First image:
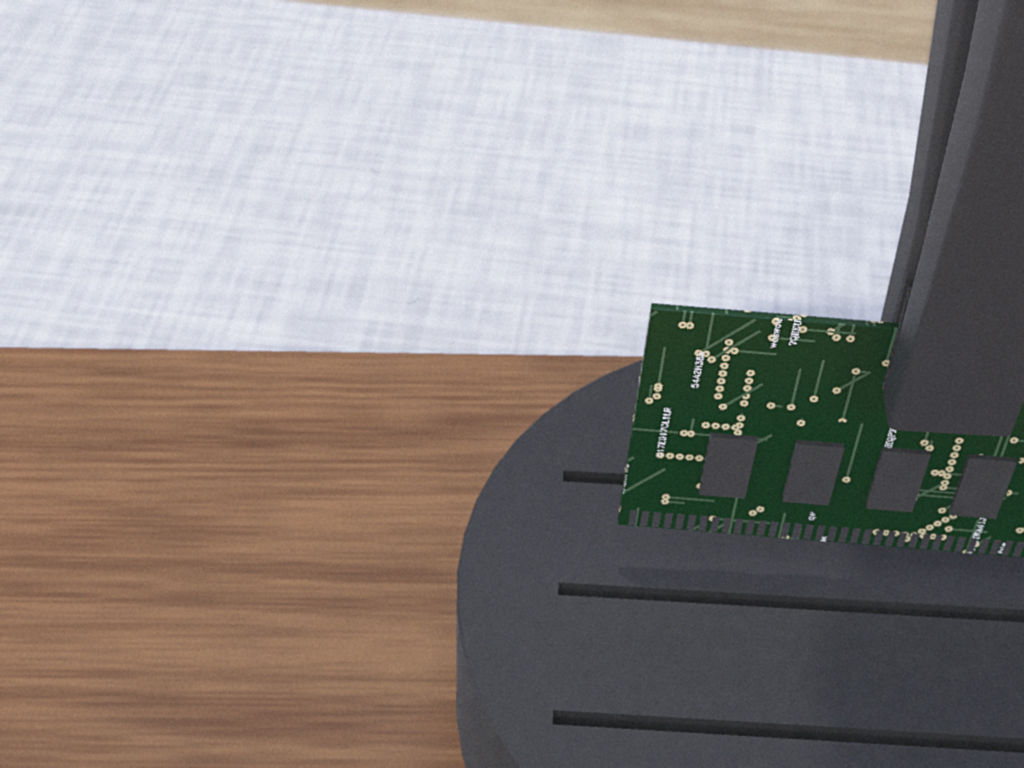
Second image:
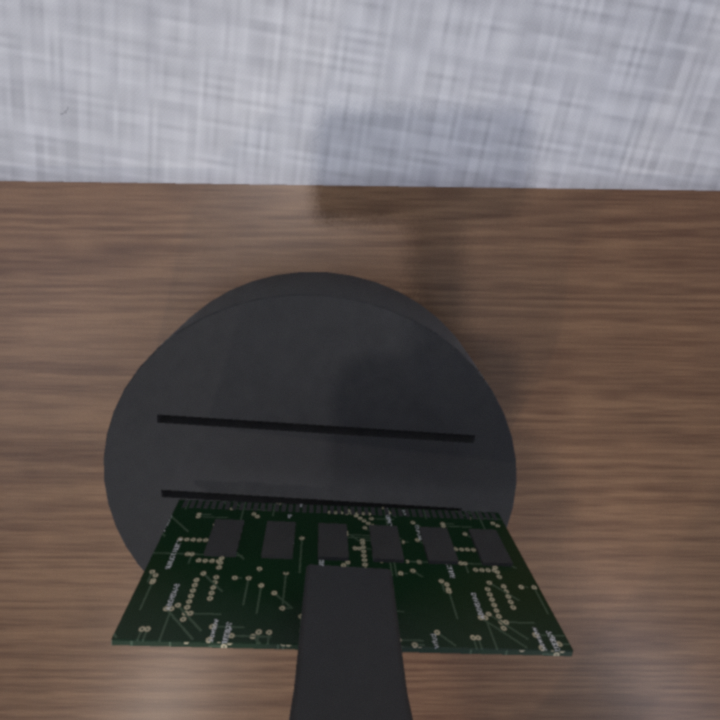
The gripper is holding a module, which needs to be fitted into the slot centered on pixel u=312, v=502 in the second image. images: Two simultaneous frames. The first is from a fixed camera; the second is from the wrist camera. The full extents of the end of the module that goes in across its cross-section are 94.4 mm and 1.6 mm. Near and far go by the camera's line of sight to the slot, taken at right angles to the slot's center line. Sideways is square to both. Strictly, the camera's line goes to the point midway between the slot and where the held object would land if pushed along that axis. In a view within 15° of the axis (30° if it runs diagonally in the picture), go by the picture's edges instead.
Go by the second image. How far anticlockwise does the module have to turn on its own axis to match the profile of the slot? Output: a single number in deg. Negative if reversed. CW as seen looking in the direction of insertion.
0

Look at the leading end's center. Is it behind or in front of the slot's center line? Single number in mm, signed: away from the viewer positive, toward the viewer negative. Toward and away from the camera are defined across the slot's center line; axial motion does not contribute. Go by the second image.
-6.0

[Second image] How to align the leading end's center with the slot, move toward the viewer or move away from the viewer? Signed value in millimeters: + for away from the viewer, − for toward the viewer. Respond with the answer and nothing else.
6.0

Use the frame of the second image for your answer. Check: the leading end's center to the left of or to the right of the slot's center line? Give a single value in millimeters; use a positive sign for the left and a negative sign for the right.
-8.9

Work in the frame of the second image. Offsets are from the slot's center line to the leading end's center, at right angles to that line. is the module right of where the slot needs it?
yes

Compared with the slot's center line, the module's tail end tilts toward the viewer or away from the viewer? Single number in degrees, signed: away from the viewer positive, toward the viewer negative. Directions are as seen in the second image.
-3

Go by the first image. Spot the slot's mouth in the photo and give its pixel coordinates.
[833, 604]

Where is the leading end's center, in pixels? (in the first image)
[891, 544]

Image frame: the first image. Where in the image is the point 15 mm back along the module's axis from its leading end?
[911, 483]

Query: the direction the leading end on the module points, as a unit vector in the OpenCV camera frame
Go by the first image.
[-0.06, 0.74, 0.67]

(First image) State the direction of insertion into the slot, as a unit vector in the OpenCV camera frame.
[-0.03, 0.71, 0.71]

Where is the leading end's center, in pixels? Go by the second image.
[341, 508]

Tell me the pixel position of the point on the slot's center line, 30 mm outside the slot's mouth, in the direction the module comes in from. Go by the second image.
[305, 574]

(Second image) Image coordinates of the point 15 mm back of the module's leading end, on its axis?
[343, 541]

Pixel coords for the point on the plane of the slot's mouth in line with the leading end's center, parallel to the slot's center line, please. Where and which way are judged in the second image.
[341, 488]

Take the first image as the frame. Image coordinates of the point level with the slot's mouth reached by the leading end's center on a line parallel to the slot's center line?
[881, 580]
